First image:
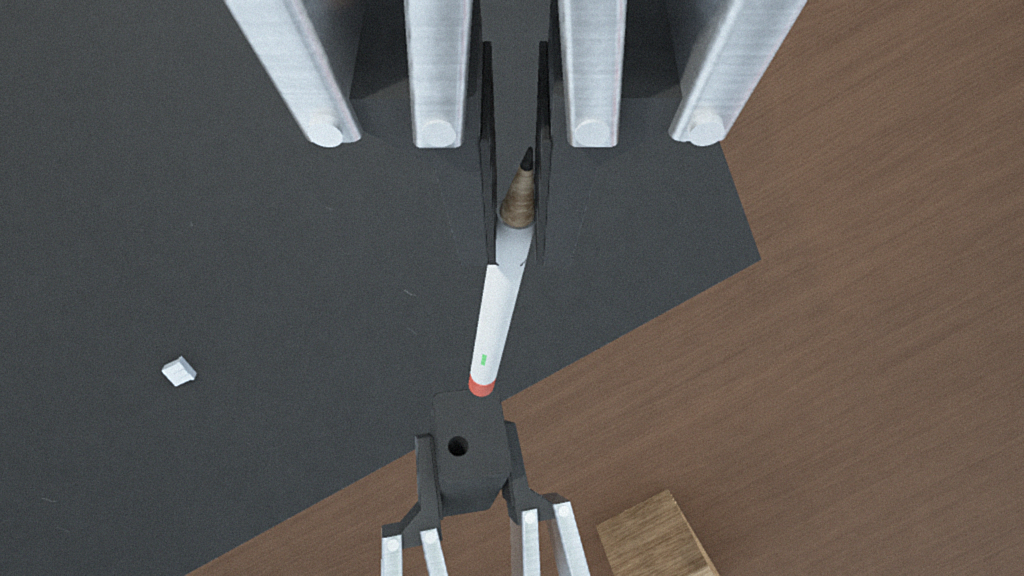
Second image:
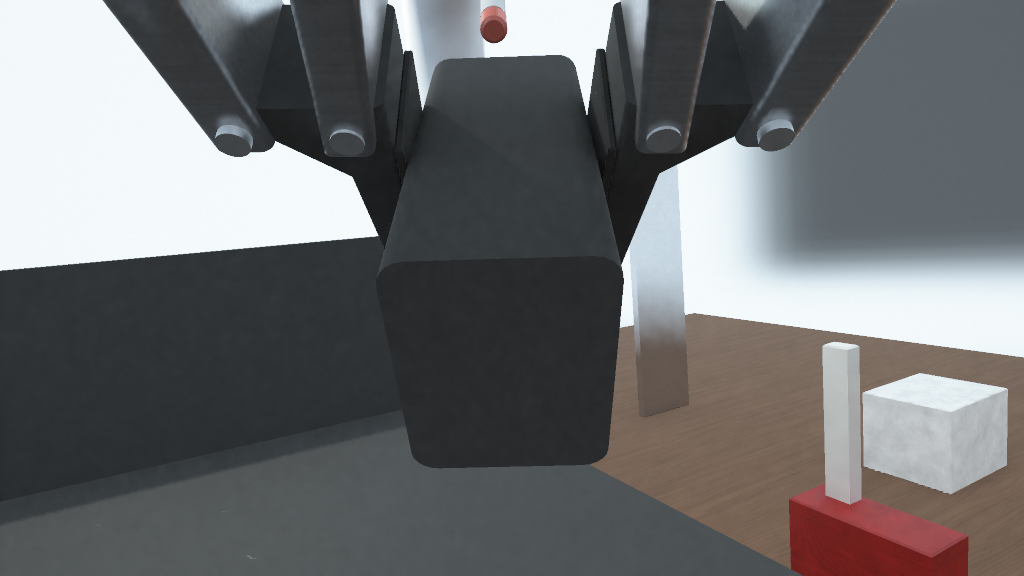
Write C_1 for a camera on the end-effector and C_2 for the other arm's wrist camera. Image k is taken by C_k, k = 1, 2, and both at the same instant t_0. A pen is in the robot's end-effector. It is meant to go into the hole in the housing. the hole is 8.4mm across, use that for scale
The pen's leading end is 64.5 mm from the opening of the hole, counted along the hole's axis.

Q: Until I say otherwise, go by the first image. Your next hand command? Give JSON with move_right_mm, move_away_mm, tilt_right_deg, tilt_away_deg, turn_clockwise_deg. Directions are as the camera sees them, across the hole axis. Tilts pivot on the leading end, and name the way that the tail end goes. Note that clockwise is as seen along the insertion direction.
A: {"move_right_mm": -2.2, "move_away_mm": -0.8, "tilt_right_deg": 2, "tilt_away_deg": 1, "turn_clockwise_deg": 0}
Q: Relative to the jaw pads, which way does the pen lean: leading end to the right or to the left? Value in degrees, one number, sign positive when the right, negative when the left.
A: -7
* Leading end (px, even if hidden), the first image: (481, 385)
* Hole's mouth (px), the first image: (458, 446)
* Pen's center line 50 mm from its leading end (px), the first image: (496, 312)
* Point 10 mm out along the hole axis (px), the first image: (460, 438)
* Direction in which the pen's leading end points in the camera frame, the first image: [-0.12, 0.49, 0.86]
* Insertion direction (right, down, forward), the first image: [-0.15, 0.50, 0.85]
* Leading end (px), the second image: (493, 30)
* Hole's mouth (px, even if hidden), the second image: (476, 124)
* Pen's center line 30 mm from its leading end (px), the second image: (492, 2)
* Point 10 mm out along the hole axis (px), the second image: (478, 105)
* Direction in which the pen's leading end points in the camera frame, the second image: [0.03, 0.62, -0.78]
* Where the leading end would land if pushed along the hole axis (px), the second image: (487, 123)
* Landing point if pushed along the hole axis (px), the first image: (463, 445)
